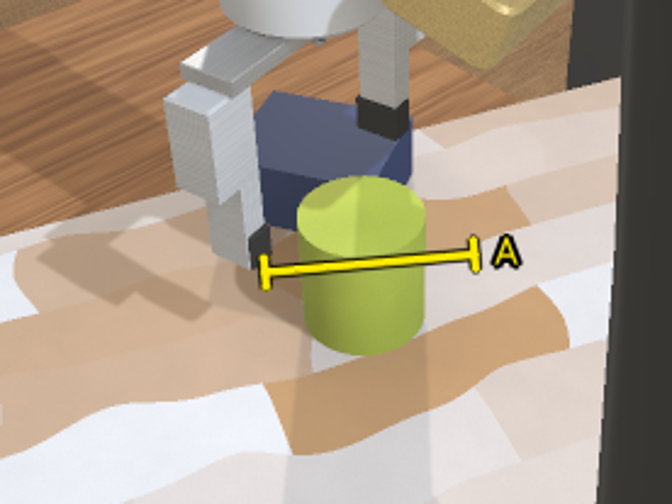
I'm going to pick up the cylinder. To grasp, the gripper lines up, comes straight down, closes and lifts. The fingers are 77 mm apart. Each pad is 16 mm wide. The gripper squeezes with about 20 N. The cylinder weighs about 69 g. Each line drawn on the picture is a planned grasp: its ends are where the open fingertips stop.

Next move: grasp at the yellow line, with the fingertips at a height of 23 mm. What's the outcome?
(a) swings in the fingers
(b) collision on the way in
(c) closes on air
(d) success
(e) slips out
d
